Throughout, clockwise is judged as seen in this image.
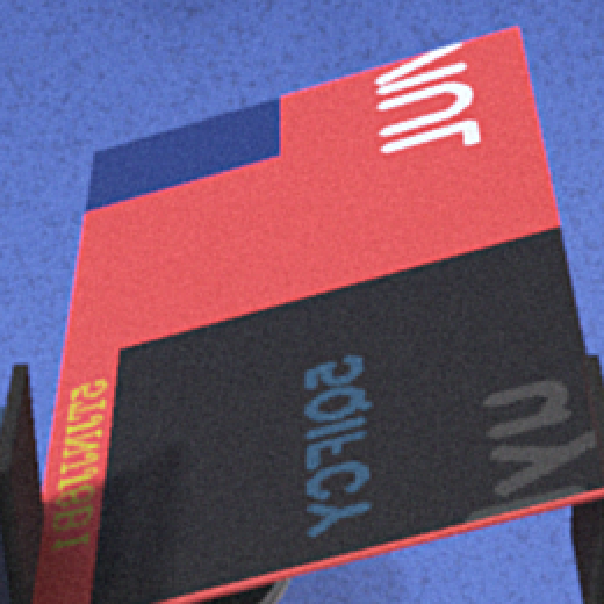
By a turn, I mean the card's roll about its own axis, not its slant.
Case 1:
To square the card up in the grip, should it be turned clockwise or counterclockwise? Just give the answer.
Clockwise
